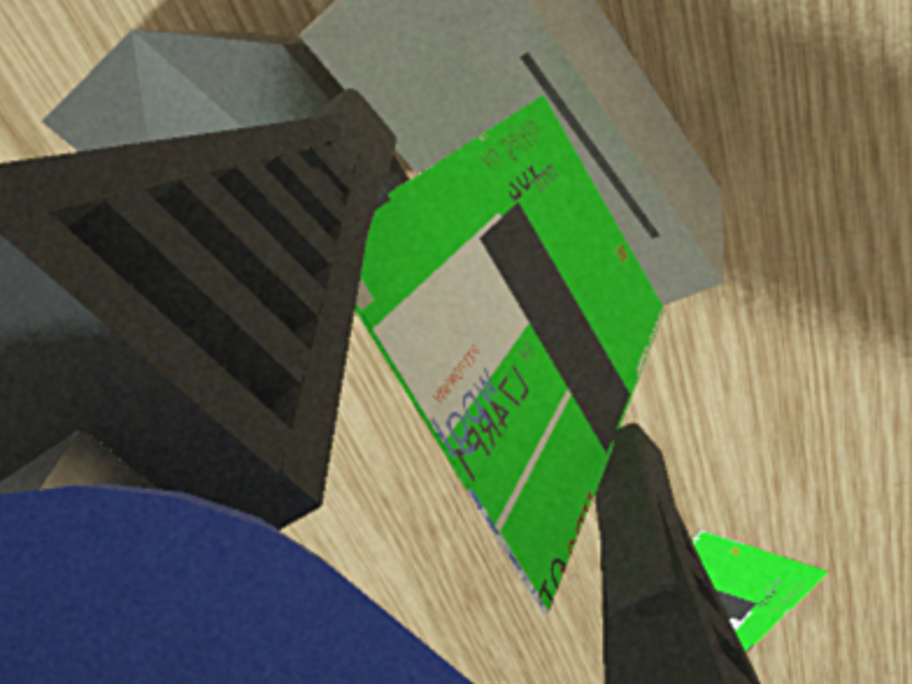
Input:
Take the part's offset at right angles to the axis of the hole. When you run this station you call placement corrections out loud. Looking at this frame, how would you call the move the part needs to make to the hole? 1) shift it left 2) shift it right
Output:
1

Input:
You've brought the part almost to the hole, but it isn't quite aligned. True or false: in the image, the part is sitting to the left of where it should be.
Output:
False

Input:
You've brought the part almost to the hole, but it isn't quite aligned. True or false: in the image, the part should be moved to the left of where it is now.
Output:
True

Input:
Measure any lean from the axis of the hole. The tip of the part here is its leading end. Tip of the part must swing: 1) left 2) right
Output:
1

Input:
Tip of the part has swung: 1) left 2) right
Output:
2

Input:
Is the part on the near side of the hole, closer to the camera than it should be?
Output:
No

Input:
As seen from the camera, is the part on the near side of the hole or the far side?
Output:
far

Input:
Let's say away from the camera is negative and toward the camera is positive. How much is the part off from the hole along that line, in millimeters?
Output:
-4.2 mm

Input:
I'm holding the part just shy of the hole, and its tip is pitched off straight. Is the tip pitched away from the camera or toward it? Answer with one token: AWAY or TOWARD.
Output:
AWAY

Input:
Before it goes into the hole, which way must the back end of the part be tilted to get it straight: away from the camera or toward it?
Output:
The back end must be tilted 14° away from the camera.

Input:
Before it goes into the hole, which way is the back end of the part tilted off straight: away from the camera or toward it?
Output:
The back end is tilted 14° toward the camera.
